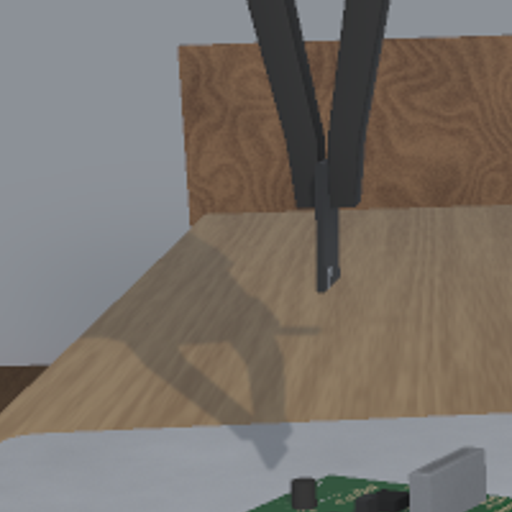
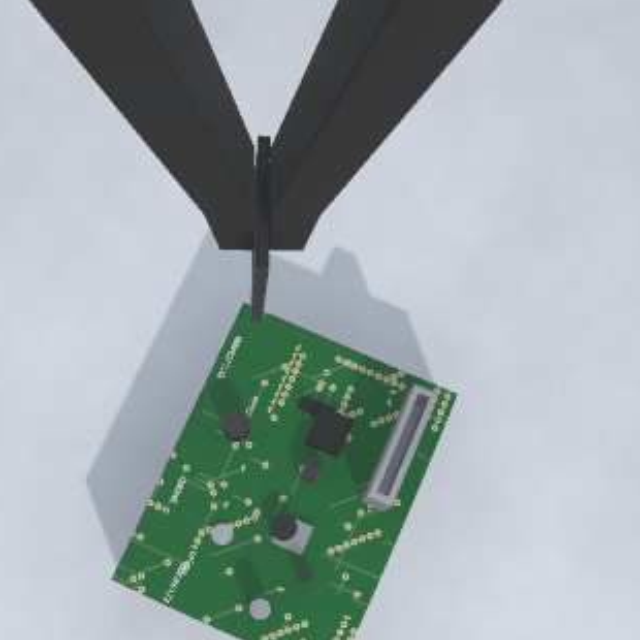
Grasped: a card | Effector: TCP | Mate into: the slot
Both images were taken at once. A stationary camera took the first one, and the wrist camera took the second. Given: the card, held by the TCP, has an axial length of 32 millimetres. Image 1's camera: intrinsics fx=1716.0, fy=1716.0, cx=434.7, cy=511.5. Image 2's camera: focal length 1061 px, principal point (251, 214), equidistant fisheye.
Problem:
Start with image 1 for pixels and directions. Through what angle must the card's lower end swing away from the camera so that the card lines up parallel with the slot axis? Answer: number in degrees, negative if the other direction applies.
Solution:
0.0
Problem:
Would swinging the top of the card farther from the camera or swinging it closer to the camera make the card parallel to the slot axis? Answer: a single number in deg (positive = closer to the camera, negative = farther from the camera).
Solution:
0.0
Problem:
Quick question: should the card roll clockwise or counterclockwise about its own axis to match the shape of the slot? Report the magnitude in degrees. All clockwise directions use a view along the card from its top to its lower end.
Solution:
Clockwise, 23.6 degrees
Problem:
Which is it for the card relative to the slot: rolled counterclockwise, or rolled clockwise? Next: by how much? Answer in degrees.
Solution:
Counterclockwise, 23.6 degrees
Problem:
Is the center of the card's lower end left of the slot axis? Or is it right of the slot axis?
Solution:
Left
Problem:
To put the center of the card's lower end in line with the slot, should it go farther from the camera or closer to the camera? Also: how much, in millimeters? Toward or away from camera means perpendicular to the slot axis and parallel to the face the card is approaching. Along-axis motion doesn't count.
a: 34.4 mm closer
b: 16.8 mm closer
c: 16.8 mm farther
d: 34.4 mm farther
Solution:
a
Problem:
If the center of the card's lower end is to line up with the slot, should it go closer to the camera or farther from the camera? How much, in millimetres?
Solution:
Closer, 34.4 mm
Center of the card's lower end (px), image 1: (328, 285)
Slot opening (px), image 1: (447, 459)
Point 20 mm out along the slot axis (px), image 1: (445, 380)
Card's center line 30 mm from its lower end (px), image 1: (327, 168)
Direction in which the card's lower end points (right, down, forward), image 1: [0.00, 0.96, 0.28]
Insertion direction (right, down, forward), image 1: [0.03, 0.96, 0.28]
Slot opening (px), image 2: (403, 444)
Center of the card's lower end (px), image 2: (257, 261)
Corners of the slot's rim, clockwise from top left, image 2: (418, 392), (429, 397), (388, 496), (376, 492)
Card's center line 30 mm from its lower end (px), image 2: (262, 205)
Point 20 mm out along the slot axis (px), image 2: (416, 430)
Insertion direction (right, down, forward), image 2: [0.01, 0.35, 0.94]
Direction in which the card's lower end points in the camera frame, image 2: [-0.03, 0.36, 0.93]
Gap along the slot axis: 38.9 mm
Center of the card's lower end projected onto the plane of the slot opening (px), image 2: (257, 313)
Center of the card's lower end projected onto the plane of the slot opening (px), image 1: (335, 430)
